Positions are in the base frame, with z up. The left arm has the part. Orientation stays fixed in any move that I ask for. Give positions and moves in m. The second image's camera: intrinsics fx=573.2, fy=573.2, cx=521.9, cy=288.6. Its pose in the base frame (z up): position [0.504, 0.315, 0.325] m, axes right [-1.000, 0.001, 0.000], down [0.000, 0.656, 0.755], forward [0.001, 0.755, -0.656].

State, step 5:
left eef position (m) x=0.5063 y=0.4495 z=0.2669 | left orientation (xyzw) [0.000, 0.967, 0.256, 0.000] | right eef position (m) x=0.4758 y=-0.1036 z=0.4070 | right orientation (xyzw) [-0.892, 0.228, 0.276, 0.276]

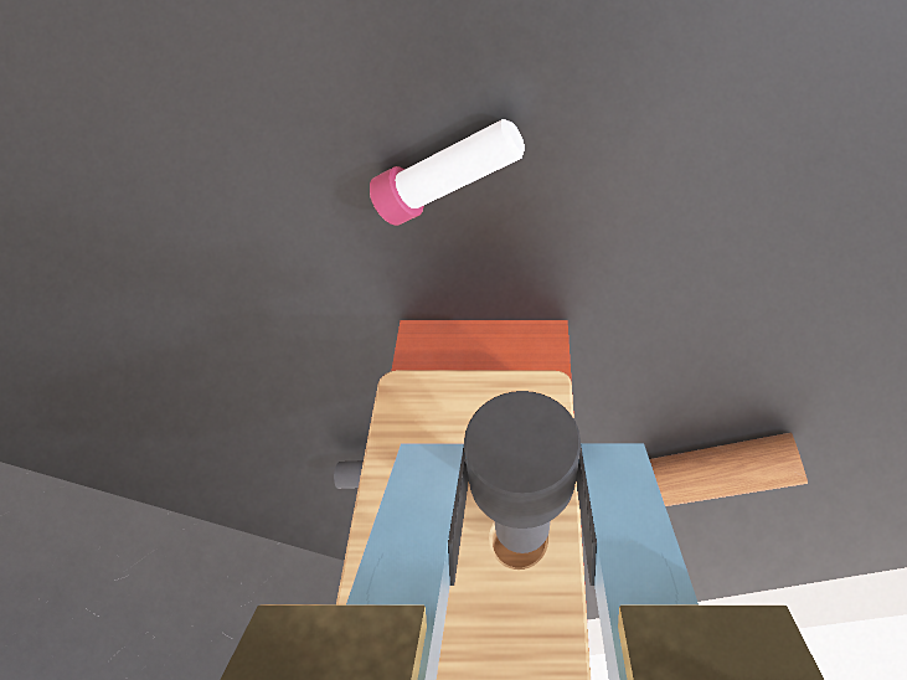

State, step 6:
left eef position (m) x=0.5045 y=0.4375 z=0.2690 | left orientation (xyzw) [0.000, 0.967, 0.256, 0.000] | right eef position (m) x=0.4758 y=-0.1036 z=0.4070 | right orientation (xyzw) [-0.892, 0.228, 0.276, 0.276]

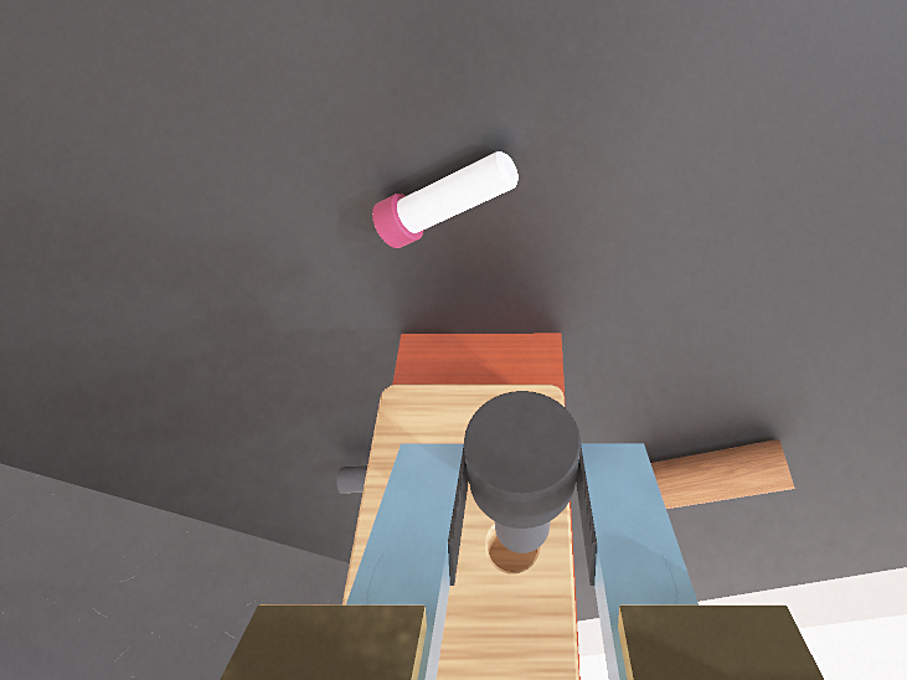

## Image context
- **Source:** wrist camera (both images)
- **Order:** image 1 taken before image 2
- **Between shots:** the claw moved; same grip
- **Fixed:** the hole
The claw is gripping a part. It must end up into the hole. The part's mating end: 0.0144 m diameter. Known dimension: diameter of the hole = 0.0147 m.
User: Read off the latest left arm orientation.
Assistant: [0.000, 0.967, 0.256, 0.000]
